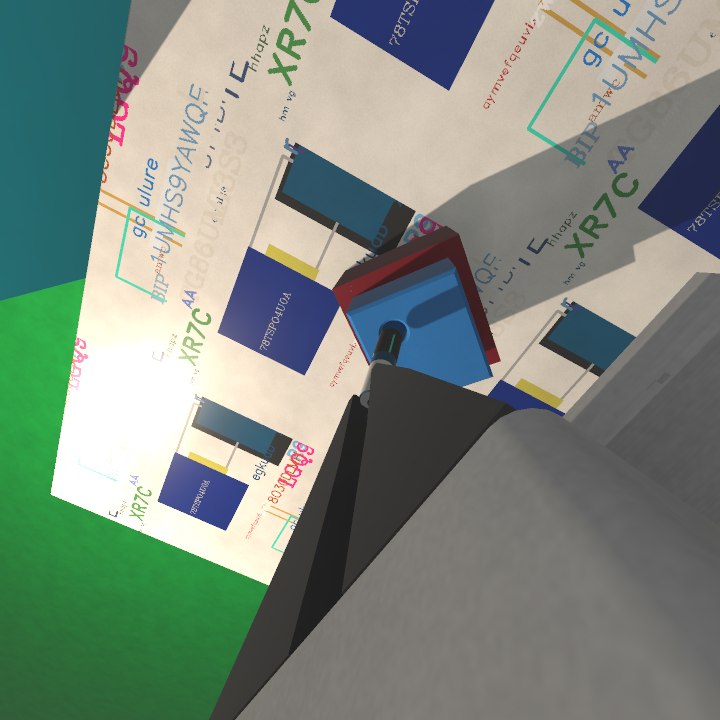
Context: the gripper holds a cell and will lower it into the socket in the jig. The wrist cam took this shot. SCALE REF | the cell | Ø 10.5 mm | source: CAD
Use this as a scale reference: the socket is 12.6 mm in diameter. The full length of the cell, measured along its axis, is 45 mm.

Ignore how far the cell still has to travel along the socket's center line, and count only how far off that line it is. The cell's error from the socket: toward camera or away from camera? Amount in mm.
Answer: Toward camera, 1 mm.
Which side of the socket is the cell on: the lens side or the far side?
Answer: the lens side
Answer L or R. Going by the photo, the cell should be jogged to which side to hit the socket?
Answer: R
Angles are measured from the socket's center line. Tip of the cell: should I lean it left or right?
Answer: Left.
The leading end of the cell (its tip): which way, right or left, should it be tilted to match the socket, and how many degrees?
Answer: Left, 7°
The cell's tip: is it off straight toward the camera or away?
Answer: Toward, by 12°.
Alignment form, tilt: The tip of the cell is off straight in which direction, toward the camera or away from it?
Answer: The tip is off straight by 12° toward the camera.
